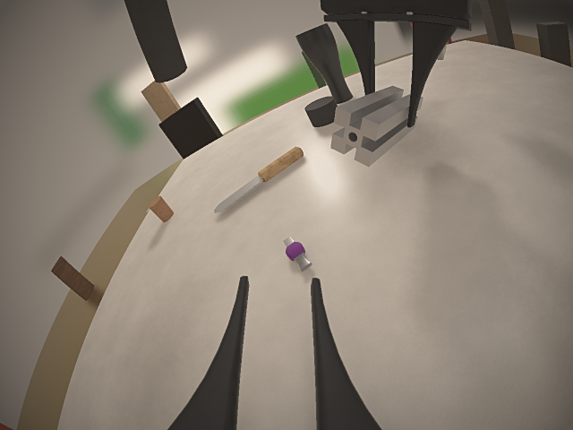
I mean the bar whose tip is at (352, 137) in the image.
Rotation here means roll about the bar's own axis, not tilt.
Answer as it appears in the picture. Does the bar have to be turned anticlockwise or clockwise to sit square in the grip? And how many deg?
Anticlockwise, 10°

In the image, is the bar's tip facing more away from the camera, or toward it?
Toward
